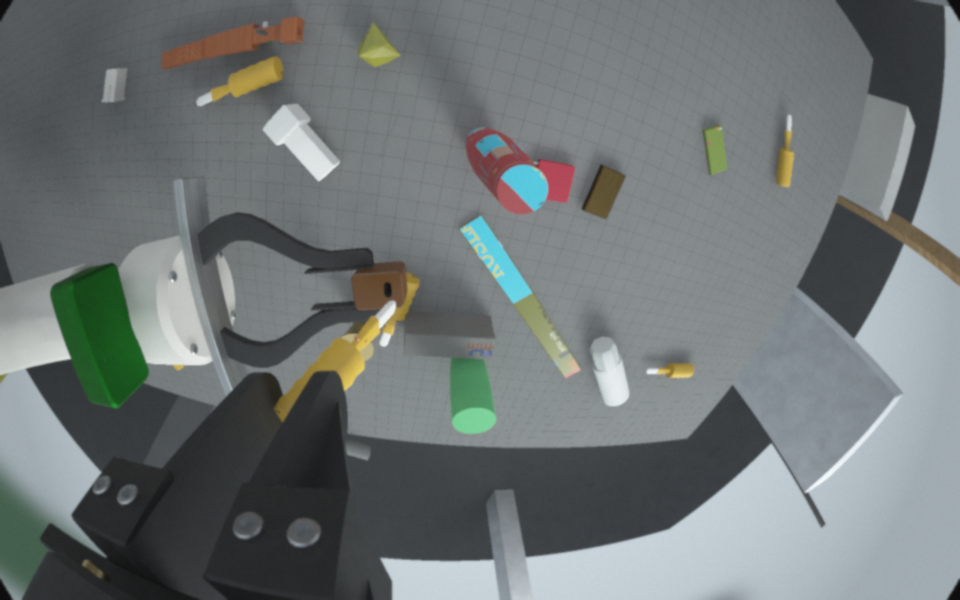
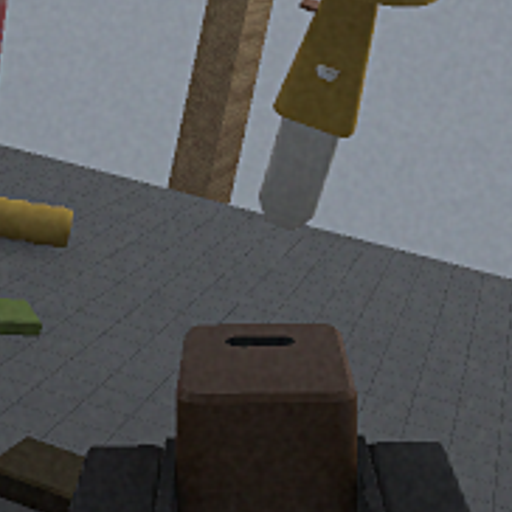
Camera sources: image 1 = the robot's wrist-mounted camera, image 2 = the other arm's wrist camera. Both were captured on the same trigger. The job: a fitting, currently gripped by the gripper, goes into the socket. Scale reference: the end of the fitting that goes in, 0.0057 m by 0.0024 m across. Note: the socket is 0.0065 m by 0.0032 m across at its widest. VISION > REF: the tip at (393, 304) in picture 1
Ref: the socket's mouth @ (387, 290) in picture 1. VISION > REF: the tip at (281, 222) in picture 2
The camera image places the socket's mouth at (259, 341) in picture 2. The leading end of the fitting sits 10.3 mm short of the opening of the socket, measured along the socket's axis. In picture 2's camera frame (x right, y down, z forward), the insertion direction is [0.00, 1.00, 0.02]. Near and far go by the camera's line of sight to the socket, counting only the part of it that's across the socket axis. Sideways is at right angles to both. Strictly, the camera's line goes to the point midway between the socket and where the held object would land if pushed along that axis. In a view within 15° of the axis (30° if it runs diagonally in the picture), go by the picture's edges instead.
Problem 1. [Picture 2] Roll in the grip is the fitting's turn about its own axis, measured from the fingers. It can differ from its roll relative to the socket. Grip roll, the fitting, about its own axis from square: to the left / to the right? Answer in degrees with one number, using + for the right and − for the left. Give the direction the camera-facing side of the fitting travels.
-10
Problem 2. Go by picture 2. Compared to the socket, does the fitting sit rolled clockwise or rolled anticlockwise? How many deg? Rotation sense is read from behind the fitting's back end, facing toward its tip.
clockwise, 14 deg
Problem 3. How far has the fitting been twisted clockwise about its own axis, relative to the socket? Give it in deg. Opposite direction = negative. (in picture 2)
14
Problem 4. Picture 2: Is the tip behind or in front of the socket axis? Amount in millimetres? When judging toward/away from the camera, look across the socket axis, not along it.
behind, 3.4 mm
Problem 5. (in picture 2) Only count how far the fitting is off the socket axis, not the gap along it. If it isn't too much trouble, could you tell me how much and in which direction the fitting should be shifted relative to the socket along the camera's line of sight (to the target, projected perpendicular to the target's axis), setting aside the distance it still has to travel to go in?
3.4 mm toward the camera
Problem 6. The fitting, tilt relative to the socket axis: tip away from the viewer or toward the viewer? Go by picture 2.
away
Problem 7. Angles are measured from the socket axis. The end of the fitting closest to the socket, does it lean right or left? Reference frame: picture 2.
It leans left.
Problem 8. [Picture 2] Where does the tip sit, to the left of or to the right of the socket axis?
right
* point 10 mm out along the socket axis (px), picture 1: (384, 299)
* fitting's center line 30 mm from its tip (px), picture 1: (345, 359)
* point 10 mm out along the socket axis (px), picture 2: (259, 233)
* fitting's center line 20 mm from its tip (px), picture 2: (336, 47)
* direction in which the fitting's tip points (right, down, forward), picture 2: [-0.24, 0.86, 0.45]
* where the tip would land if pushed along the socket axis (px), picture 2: (281, 329)
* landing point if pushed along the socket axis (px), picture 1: (396, 294)
